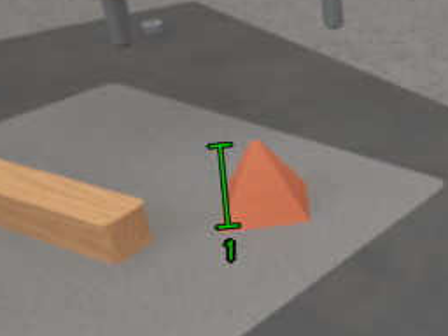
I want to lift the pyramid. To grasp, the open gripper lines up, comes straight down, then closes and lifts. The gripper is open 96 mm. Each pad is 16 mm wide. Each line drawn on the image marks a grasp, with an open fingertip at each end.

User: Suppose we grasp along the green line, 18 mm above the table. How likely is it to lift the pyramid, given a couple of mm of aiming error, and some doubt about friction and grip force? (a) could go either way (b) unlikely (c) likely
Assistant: b
